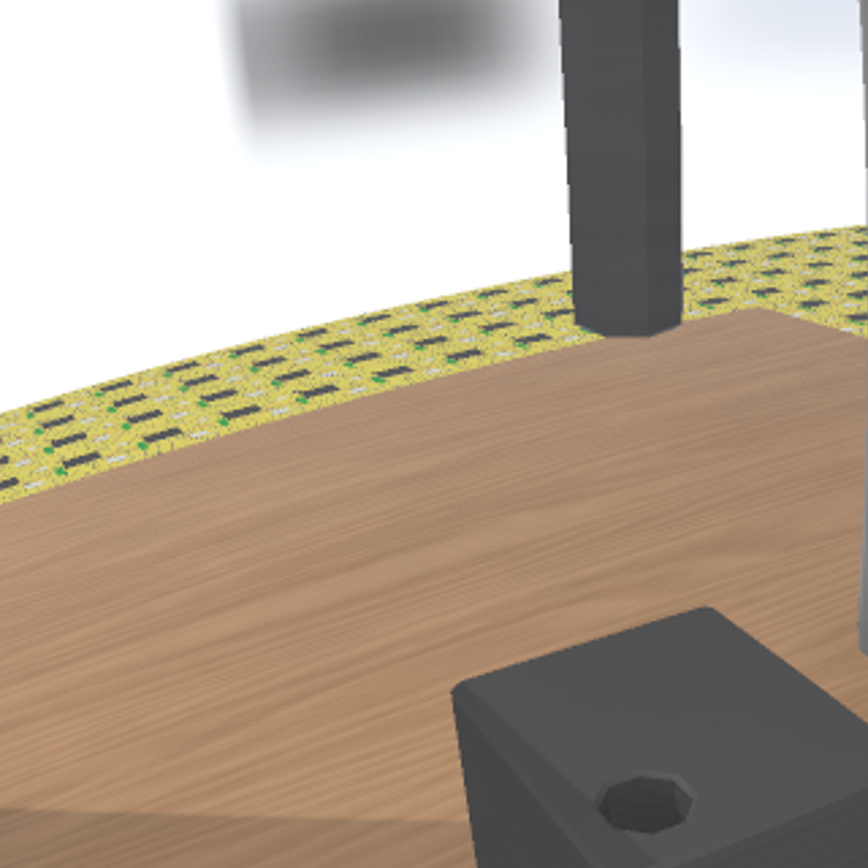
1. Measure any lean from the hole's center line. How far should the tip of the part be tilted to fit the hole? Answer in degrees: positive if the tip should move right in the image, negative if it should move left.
+2.0°

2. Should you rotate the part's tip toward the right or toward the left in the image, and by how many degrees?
Toward the right, 2.0°

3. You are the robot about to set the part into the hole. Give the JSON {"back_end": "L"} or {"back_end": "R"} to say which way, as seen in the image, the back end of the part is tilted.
{"back_end": "R"}

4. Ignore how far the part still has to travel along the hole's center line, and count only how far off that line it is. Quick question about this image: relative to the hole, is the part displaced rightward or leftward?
It's displaced rightward.

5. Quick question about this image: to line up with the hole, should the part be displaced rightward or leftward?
It should be displaced leftward.

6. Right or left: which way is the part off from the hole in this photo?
It's off to the right.

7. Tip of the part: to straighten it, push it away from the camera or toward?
Toward
